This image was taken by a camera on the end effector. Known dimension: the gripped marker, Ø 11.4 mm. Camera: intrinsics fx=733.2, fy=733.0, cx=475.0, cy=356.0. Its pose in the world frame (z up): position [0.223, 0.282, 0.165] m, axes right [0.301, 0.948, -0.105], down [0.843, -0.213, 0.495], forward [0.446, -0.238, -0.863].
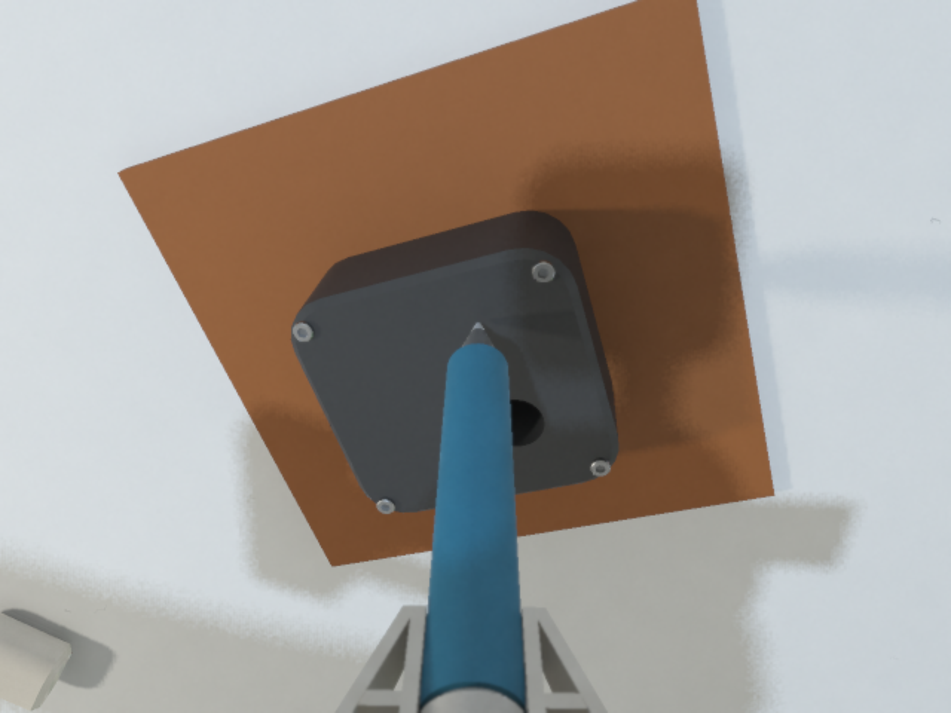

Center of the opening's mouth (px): [515, 423]
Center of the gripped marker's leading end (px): [478, 324]
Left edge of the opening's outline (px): [487, 419]
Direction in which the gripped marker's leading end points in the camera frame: [0.01, -0.51, 0.86]
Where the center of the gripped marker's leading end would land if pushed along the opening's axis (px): [479, 320]
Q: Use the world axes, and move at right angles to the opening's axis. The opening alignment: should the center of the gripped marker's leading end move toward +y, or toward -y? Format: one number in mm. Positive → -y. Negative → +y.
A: -0.2
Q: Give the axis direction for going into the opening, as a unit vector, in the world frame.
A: [0.00, 0.00, -1.00]
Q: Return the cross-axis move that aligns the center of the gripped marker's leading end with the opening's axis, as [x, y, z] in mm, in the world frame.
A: [26.9, 0.2, 0.0]
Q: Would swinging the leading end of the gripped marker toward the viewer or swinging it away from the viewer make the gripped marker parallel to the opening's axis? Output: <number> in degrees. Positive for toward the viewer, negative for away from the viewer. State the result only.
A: 0
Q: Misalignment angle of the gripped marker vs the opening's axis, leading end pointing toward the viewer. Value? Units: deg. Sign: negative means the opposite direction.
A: 0
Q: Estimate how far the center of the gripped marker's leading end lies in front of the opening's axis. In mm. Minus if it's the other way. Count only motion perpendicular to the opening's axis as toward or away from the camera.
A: 24.5
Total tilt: 5°
